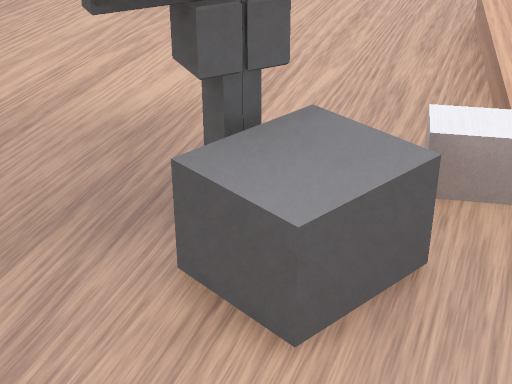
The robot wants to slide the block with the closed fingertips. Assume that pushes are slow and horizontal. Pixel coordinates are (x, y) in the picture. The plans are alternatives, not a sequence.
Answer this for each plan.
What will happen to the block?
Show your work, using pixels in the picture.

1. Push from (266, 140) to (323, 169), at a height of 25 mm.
Center of mass: (304, 213)
Looking along the push, its line passes 26 mm left of the center of mass.
Pushing on the left turns it clockwise.
Answer: It slides, and turns clockwise by about 25° (seen from above).

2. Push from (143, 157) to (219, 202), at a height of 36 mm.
Center of mass: (304, 213)
Looking along the push, its line passes 33 mm right of the center of mass.
Pushing on the right turns it counterclockwise.
Answer: It slides, and turns counterclockwise by about 30° (seen from above).

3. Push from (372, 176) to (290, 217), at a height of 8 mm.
Center of mass: (304, 213)
Looking along the push, its line passes 19 mm right of the center of mass.
Pushing on the right turns it counterclockwise.
Answer: It slides, and turns counterclockwise by about 20° (seen from above).

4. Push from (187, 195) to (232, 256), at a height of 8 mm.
Center of mass: (304, 213)
Looking along the push, its line passes 26 mm right of the center of mass.
Pushing on the right turns it counterclockwise.
Answer: It slides, and turns counterclockwise by about 20° (seen from above).

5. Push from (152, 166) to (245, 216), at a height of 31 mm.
Center of mass: (304, 213)
Looking along the push, its line passes 27 mm right of the center of mass.
Pushing on the right turns it counterclockwise.
Answer: It slides, and turns counterclockwise by about 35° (seen from above).

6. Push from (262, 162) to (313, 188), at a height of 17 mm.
Center of mass: (304, 213)
Looking along the push, its line passes 23 mm left of the center of mass.
Pushing on the left turns it clockwise.
Answer: It slides, and turns clockwise by about 20° (seen from above).
